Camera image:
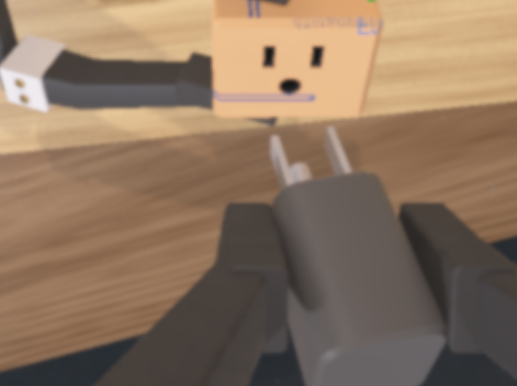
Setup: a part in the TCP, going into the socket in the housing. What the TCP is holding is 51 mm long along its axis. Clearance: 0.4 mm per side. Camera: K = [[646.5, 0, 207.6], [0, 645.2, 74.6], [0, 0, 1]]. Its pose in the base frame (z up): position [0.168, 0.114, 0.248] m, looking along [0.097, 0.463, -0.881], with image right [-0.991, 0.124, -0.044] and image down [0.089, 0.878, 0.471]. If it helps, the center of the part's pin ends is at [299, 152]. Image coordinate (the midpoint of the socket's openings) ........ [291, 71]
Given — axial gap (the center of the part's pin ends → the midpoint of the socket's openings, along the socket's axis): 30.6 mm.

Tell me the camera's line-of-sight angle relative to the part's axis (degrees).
55°
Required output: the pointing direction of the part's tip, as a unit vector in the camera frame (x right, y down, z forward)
[-0.18, -0.70, 0.69]
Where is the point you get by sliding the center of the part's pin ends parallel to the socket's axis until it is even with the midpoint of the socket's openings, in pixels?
[288, 62]
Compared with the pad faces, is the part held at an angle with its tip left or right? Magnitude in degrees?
Left, 11°
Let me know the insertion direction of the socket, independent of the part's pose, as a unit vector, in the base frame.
[0.00, -0.28, -0.96]
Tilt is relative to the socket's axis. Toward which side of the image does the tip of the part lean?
Left
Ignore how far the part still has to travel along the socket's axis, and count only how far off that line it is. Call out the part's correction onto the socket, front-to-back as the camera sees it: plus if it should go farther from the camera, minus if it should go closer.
+3.2 mm
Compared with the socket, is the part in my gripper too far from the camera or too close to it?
It's too close to the camera.
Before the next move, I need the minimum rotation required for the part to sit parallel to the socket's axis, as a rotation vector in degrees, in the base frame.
[2, 10, -3]
